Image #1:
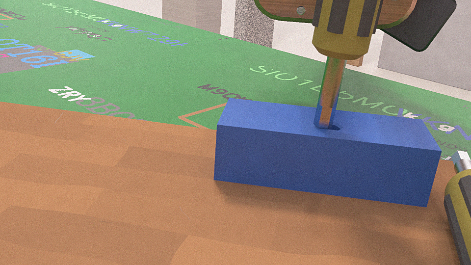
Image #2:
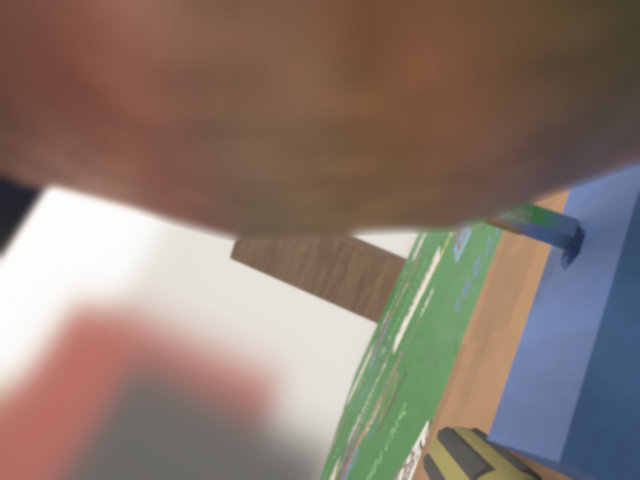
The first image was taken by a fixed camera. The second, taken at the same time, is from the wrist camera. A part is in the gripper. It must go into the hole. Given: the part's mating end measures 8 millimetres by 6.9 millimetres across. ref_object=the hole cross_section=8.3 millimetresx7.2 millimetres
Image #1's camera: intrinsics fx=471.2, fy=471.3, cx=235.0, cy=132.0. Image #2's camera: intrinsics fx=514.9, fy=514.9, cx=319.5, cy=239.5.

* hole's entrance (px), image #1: [331, 125]
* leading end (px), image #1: [322, 126]
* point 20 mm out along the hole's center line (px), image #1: [338, 81]
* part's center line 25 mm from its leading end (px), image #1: [334, 69]
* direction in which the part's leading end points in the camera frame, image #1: [-0.12, 0.91, 0.40]
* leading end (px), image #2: [571, 233]
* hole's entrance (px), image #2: [572, 248]
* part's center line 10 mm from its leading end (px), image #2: [525, 218]
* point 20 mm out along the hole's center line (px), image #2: [482, 211]
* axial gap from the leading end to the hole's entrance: 0.3 mm
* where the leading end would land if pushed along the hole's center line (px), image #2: [572, 234]
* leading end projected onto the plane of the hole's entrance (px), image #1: [322, 126]

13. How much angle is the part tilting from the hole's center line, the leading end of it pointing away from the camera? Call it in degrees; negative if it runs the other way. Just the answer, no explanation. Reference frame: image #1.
0.0

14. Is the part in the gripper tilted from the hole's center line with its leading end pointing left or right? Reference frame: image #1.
left

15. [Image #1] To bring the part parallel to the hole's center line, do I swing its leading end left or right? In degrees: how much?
right, 3.1°
